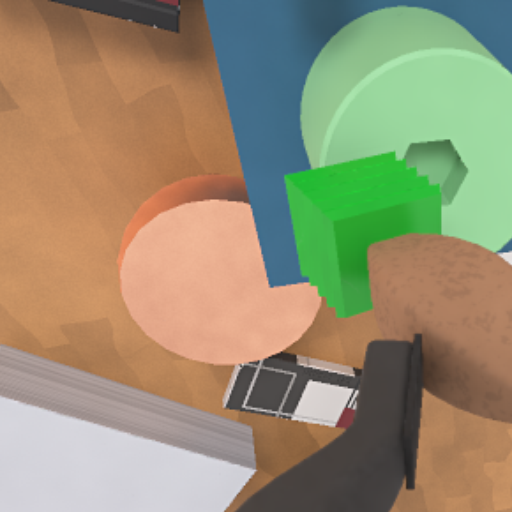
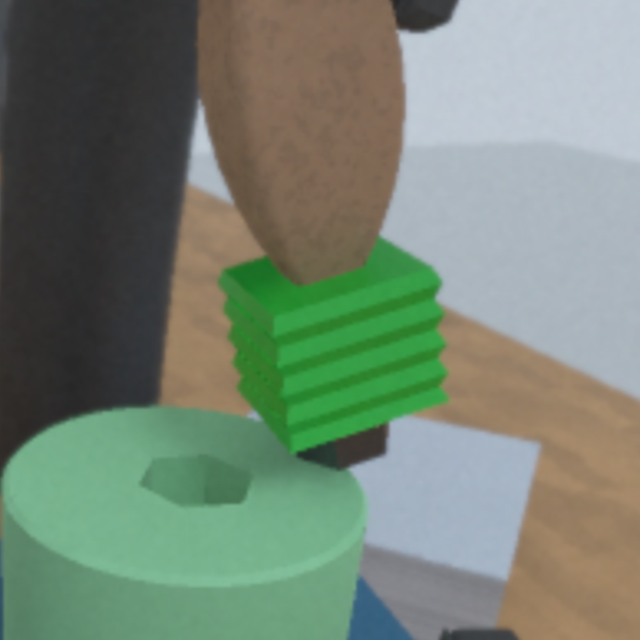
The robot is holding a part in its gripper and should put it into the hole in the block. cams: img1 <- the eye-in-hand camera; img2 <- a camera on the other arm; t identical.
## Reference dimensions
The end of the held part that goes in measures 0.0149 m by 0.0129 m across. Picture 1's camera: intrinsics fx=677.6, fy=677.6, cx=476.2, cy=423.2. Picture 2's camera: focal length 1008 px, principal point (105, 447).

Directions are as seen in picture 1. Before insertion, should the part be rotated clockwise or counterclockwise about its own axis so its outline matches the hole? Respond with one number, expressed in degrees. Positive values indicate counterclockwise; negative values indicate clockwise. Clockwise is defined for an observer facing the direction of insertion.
1
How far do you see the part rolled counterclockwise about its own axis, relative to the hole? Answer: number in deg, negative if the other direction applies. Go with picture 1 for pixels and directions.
-1
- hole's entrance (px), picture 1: (431, 175)
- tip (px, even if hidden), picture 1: (330, 199)
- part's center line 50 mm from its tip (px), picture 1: (455, 316)
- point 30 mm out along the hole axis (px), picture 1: (471, 242)
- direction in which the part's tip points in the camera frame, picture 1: [-0.54, -0.59, 0.60]
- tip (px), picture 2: (343, 443)
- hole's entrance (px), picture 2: (196, 479)
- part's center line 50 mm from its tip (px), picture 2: (300, 97)
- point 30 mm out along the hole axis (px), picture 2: (214, 273)
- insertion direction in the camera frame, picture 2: [-0.04, 0.90, 0.44]
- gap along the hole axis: 3 mm
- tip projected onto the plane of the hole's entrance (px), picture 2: (340, 464)
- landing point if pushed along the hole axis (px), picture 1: (328, 191)
